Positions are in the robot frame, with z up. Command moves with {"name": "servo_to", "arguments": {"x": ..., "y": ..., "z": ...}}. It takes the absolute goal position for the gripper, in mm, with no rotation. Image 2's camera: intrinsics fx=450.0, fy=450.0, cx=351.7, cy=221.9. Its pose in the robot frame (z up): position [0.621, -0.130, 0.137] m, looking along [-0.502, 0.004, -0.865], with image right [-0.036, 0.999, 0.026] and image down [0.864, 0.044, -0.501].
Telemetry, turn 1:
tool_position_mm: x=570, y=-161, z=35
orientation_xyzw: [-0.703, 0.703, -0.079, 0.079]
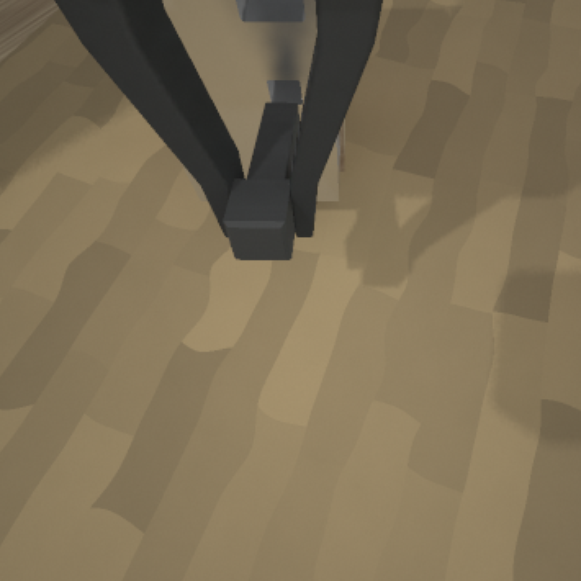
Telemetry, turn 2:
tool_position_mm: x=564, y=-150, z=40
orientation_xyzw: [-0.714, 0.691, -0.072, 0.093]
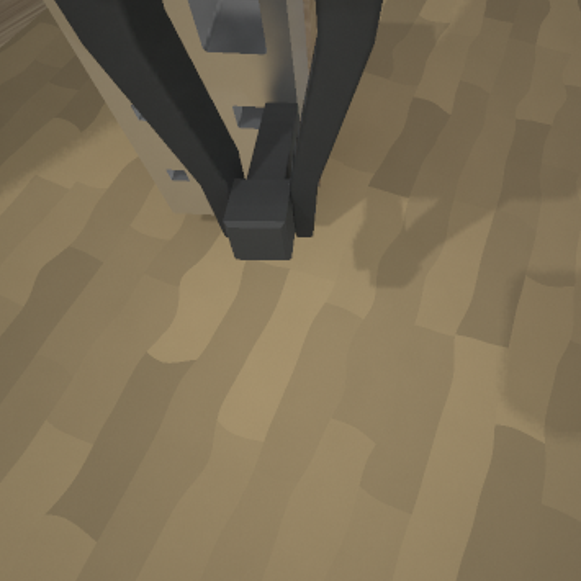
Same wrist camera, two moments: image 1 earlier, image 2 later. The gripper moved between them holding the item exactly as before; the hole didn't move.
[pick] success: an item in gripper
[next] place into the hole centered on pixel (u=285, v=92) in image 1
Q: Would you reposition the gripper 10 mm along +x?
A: {"name": "servo_to", "arguments": {"x": 574, "y": -150, "z": 40}}
